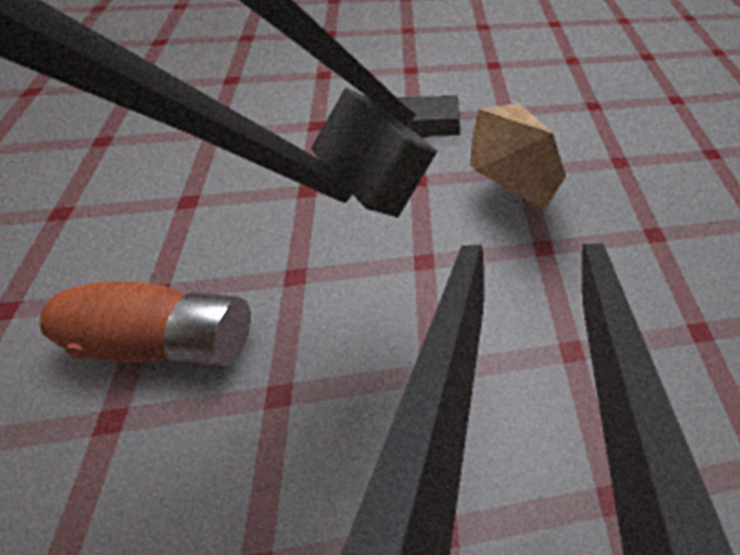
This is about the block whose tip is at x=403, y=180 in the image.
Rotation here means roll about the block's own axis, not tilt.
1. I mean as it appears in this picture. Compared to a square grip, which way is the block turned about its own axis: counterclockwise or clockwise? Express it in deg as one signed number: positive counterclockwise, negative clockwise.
11

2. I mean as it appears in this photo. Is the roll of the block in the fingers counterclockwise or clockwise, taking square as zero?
Counterclockwise

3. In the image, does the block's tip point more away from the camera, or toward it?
Toward
